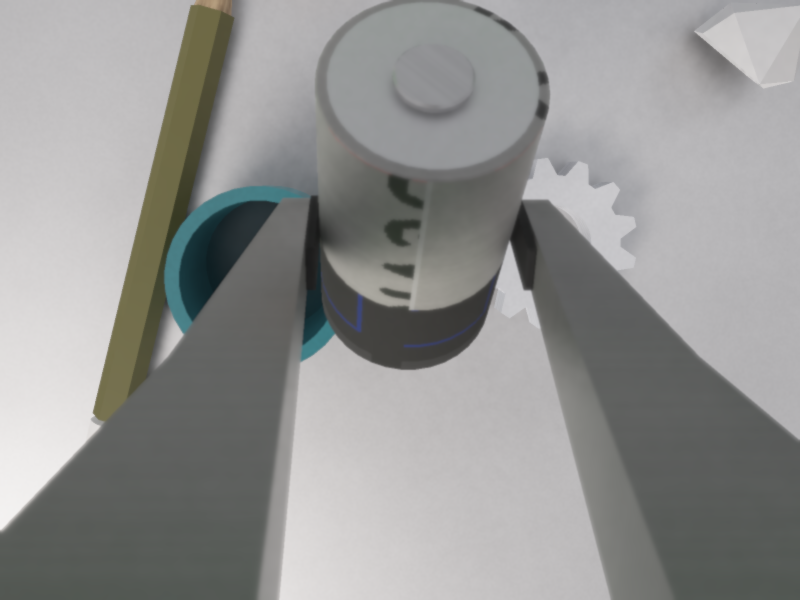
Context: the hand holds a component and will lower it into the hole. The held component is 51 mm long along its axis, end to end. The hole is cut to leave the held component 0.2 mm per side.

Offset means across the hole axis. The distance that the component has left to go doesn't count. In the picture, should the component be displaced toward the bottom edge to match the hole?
No

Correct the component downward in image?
No

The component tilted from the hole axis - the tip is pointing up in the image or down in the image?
down
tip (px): x=405, y=293
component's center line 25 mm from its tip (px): x=417, y=205
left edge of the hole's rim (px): x=179, y=280
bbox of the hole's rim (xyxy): [179, 200, 337, 357]
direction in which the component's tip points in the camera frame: [-0.06, 0.46, 0.89]
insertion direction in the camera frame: [-0.07, -0.12, 0.99]
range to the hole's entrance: 16.5 cm
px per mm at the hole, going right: 6.0
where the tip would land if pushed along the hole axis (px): x=400, y=285
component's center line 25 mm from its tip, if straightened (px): x=419, y=315
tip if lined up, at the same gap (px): x=252, y=288
